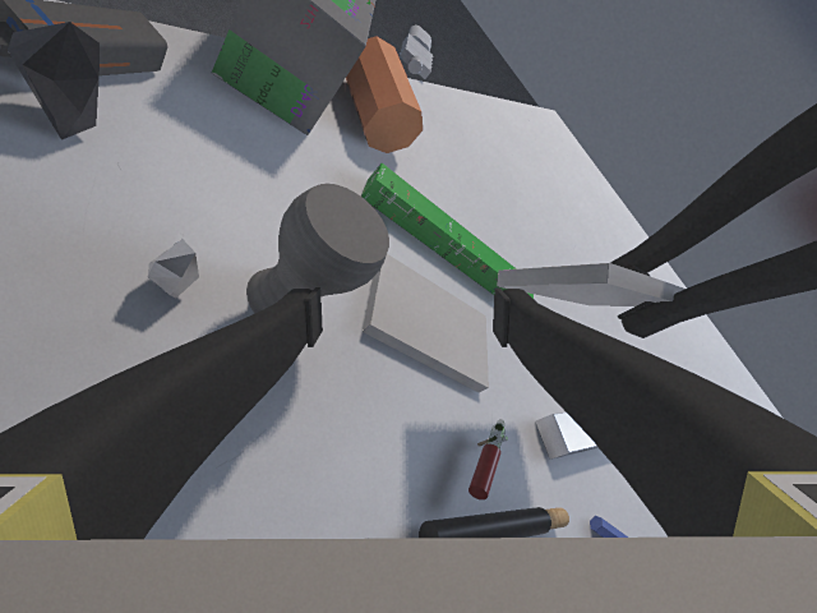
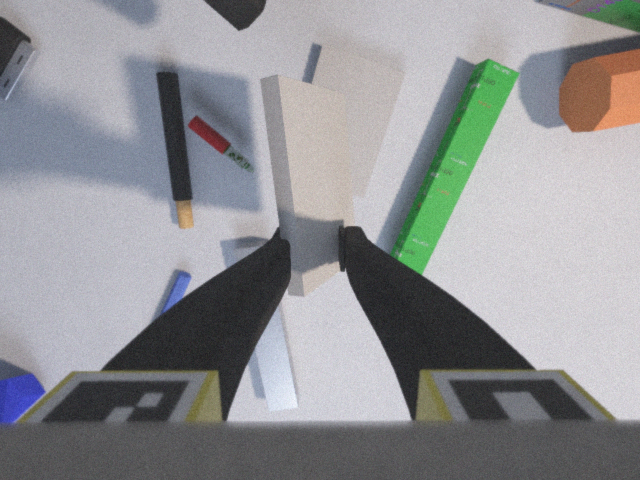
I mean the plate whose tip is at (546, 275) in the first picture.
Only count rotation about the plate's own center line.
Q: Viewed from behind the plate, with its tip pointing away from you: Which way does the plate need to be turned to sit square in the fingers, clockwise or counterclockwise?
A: Clockwise
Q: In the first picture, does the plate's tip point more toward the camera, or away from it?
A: Toward
